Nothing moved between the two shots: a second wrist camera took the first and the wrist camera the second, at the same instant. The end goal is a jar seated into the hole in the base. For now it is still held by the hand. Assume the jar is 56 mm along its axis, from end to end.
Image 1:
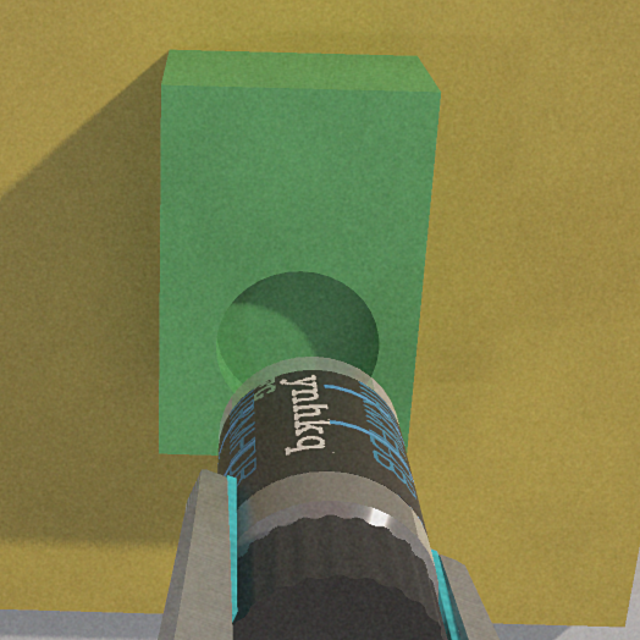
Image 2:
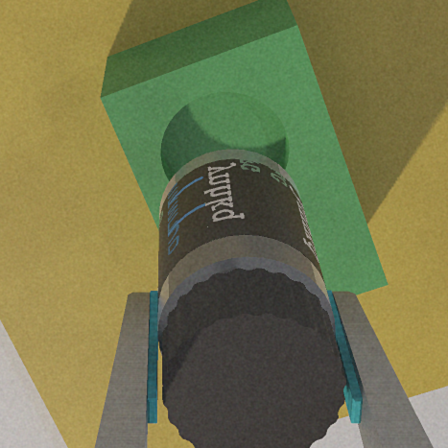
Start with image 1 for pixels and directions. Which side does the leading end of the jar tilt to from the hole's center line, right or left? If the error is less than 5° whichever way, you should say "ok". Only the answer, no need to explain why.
ok

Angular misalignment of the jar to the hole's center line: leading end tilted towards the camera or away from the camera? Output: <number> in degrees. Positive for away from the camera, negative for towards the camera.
0

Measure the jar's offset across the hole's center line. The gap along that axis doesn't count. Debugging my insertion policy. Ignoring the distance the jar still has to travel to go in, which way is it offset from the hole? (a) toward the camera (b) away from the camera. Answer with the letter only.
b
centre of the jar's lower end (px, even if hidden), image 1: (308, 432)
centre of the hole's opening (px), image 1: (297, 347)
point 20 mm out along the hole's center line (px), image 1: (303, 400)
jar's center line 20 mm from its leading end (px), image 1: (315, 501)
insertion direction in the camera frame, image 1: [0.02, -0.40, 0.92]
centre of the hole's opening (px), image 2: (224, 152)
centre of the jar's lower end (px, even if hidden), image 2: (230, 209)
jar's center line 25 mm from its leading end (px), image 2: (238, 277)
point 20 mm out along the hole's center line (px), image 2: (230, 192)
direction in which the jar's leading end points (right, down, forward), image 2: [0.02, -0.39, 0.92]
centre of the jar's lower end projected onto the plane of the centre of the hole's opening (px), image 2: (222, 149)
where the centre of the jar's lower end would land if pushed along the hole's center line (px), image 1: (299, 352)

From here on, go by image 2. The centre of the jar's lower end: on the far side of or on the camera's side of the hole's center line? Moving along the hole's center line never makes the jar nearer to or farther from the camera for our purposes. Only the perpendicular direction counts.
camera's side

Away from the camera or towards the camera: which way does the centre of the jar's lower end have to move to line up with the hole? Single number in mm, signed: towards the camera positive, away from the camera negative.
-0.8
